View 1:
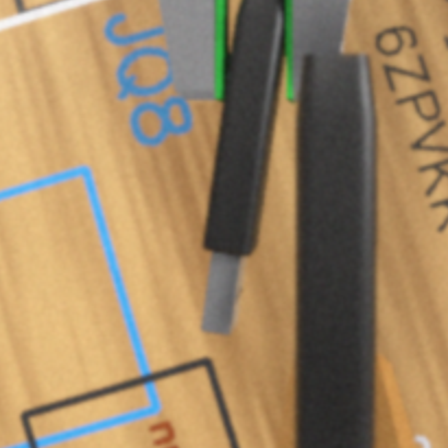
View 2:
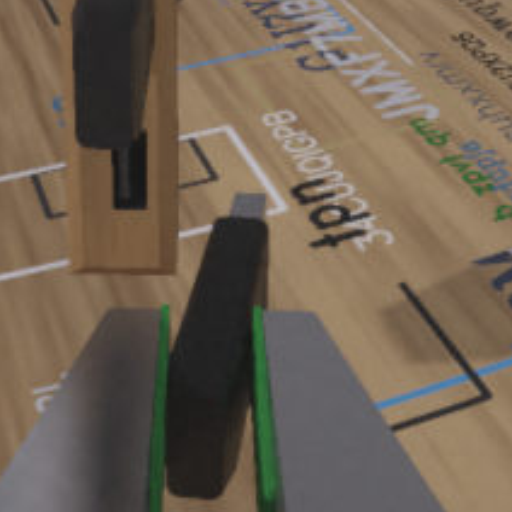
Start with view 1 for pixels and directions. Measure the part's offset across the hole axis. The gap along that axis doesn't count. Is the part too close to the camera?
No.
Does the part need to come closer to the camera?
Yes.
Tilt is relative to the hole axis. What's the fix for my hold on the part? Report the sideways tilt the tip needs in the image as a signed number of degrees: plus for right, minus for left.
8°
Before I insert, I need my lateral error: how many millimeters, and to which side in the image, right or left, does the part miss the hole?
16.7 mm, left
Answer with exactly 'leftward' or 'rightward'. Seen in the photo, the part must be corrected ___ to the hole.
rightward
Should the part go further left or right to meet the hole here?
right
